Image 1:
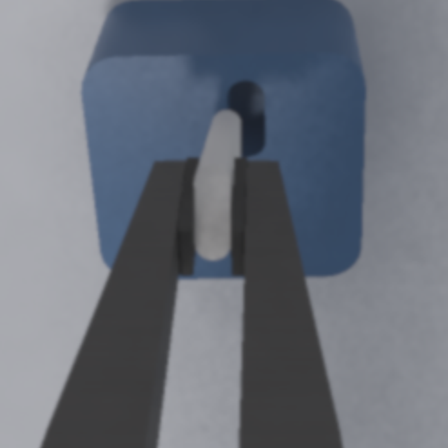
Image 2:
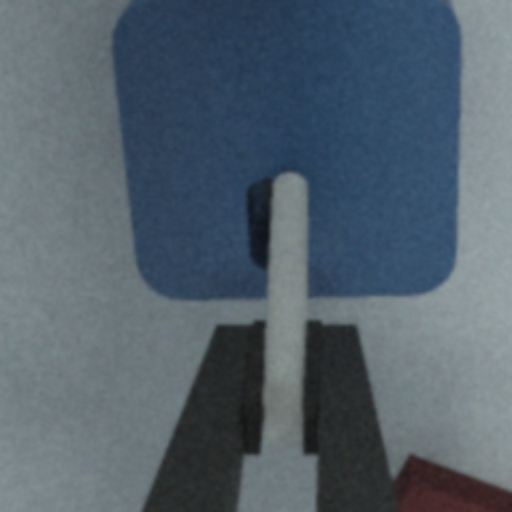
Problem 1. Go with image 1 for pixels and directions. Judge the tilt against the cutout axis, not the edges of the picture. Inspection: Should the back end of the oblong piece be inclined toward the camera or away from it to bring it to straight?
The back end should be inclined 16° away from the camera.
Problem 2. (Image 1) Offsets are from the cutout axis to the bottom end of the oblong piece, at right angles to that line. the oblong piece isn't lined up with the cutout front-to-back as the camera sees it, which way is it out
back, away from the camera
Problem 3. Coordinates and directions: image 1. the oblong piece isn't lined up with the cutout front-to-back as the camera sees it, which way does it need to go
forward, toward the camera
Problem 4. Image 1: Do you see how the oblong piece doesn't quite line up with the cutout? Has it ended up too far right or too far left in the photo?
It's ended up too far left.
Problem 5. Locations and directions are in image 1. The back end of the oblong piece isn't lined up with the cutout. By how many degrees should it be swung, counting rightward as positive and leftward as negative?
+2°
